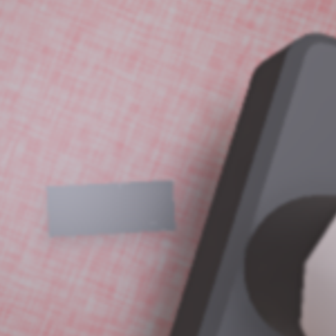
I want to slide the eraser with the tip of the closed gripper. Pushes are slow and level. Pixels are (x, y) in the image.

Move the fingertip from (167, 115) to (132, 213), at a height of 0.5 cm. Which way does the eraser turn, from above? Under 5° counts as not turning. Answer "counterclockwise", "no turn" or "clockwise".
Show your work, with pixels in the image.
In the image, it goes mostly down.
The center of mass is at (109, 208).
The push's line passes right of the center of mass.
Pushing down, right of the center of mass, turns it clockwise.
Answer: clockwise
